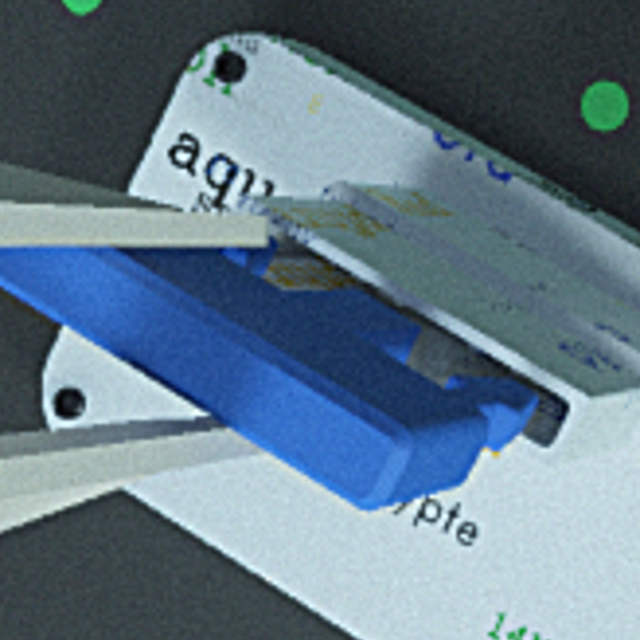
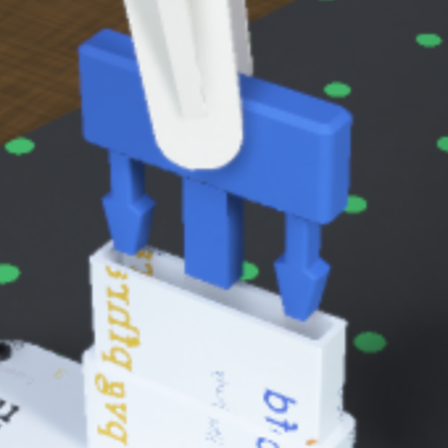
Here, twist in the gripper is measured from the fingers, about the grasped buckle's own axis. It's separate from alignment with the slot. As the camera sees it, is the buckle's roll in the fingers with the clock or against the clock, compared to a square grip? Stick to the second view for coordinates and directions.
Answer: with the clock
